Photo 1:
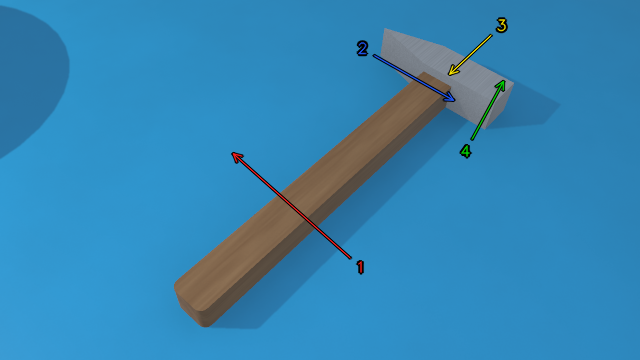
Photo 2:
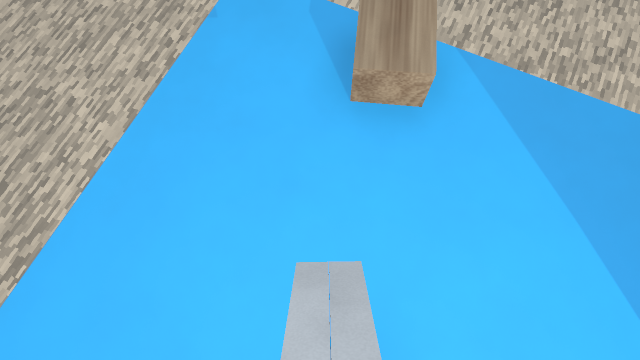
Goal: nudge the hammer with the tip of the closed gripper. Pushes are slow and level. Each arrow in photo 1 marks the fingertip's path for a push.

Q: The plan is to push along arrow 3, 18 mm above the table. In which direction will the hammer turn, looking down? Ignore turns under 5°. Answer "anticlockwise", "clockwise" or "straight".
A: straight
